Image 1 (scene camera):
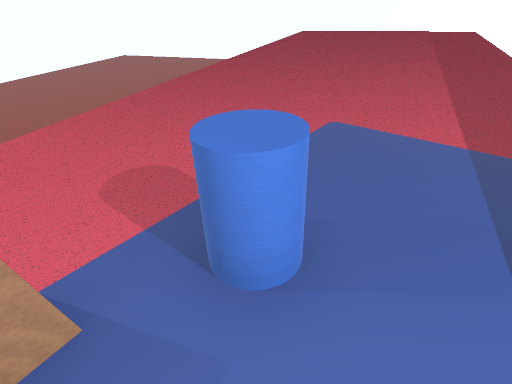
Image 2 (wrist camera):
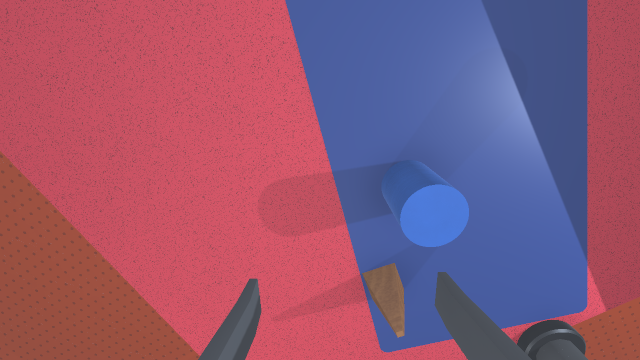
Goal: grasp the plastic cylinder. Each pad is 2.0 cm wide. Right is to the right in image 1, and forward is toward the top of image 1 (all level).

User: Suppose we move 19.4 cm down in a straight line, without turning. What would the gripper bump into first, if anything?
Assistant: Nothing
